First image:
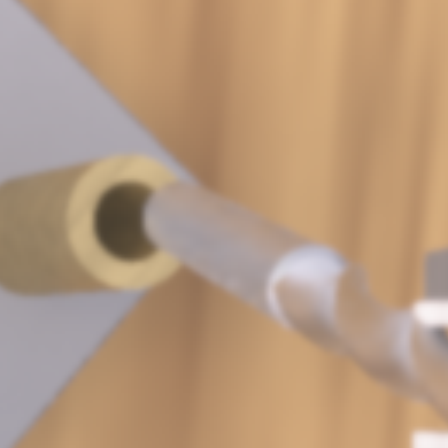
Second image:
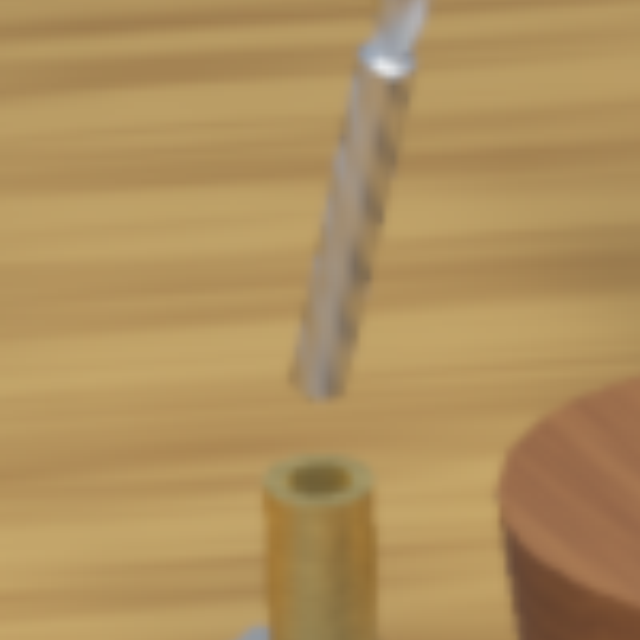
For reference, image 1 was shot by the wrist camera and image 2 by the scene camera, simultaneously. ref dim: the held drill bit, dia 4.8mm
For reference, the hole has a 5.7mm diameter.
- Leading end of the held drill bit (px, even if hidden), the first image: (178, 216)
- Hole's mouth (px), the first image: (131, 221)
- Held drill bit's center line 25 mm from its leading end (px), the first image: (277, 271)
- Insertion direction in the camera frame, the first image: [-0.41, -0.03, 0.91]
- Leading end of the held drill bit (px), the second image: (316, 388)
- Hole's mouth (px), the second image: (318, 479)
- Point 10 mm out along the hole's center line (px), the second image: (315, 371)
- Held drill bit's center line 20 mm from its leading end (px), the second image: (360, 184)
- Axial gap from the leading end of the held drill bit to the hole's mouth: 8.5 mm
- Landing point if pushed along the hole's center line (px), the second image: (319, 479)
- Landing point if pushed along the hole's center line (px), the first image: (132, 223)
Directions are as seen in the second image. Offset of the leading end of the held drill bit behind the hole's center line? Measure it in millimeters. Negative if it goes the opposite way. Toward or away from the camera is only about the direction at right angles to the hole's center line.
0.1
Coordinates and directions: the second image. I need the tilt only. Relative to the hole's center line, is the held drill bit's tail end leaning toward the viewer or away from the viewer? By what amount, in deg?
Toward, 7°
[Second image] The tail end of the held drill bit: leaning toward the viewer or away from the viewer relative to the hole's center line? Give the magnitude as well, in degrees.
Toward, 7°
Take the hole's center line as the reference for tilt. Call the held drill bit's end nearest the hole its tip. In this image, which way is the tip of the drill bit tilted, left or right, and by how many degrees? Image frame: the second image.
Left, 12 degrees
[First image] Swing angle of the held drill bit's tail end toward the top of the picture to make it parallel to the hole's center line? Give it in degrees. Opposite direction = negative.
9
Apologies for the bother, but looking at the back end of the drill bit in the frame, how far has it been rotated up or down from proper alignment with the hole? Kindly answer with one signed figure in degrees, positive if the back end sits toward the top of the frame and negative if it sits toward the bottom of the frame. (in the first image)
-9°
